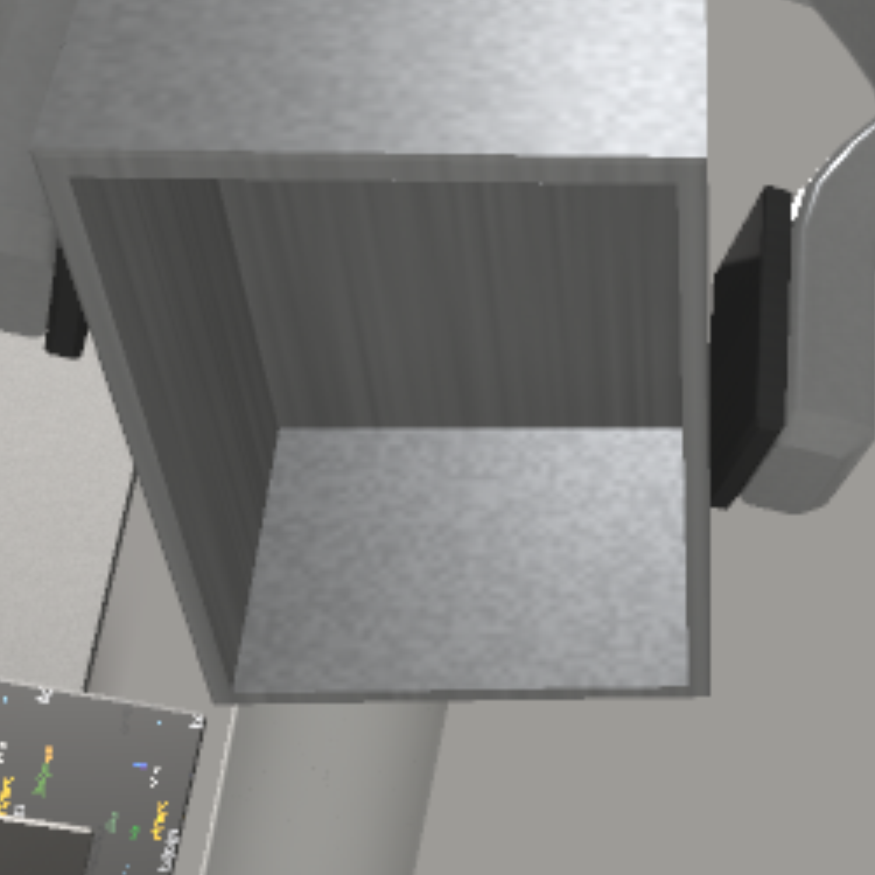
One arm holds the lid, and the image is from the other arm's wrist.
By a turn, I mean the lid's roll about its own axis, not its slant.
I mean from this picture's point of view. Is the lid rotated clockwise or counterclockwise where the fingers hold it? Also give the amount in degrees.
19.7° counterclockwise
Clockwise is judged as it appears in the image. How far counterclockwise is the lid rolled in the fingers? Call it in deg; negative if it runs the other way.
19.7
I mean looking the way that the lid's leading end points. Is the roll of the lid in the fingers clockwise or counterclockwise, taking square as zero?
Clockwise
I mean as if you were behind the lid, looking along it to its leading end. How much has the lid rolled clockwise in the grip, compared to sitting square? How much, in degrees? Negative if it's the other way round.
19.7
